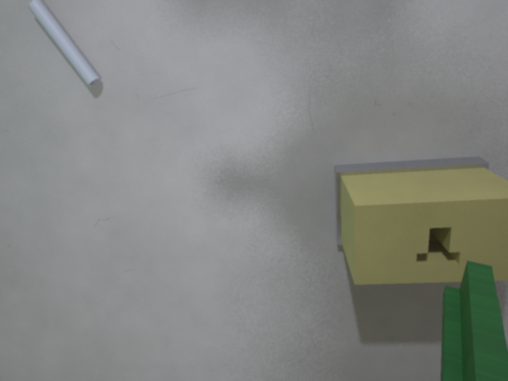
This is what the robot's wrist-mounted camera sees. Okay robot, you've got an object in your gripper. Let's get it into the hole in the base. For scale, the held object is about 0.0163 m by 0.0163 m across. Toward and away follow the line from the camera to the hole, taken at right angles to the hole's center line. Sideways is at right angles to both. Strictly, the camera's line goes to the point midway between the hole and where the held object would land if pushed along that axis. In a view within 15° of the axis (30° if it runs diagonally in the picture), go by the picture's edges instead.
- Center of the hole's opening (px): (438, 246)
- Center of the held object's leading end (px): (473, 283)
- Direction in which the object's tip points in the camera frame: [0.44, -0.36, 0.83]
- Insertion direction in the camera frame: [0.08, -0.33, 0.94]
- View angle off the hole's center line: 35°
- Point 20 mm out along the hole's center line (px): (459, 272)
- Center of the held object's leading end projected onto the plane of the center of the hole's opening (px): (439, 242)

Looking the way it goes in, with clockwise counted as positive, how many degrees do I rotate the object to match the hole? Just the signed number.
-6

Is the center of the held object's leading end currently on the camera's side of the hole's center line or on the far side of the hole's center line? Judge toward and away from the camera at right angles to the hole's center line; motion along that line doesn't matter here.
Camera's side

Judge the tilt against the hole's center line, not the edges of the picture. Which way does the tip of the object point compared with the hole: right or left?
Right

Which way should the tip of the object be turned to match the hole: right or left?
Left
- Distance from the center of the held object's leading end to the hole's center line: 2.1 mm
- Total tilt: 22°
